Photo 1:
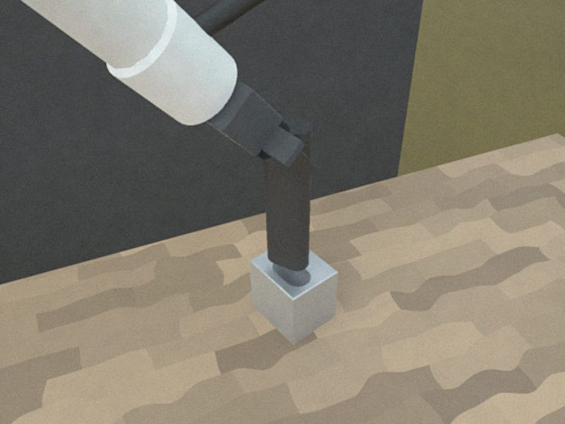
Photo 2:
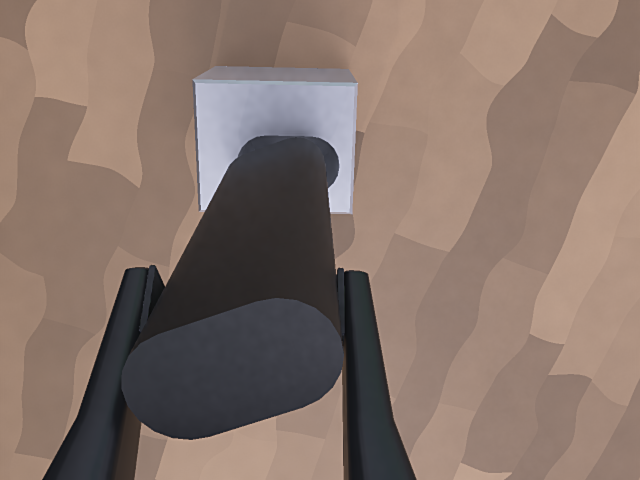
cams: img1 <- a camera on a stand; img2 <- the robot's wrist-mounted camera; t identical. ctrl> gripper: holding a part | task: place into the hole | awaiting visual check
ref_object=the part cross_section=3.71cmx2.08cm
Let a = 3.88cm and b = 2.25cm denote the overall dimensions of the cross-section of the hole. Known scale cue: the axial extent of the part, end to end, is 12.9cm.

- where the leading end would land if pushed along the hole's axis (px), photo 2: (276, 165)
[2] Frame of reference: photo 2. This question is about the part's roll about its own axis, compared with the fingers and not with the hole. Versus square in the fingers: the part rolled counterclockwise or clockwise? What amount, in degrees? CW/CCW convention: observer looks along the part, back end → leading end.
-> 21° counterclockwise
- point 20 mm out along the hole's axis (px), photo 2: (286, 179)
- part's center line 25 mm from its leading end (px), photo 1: (287, 236)
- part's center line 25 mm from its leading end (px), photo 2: (271, 192)
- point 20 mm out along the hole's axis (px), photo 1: (291, 254)
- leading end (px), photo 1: (288, 259)
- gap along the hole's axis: 11.8 mm
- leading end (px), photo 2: (275, 173)
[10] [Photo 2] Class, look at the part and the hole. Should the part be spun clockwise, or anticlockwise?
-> clockwise
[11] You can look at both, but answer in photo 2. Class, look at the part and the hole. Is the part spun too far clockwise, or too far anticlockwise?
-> anticlockwise
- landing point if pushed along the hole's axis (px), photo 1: (288, 269)
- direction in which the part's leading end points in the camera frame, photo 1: [0.01, 0.78, 0.63]
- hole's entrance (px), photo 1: (291, 271)
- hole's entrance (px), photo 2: (288, 165)
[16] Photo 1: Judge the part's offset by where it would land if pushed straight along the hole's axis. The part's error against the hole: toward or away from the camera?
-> Away
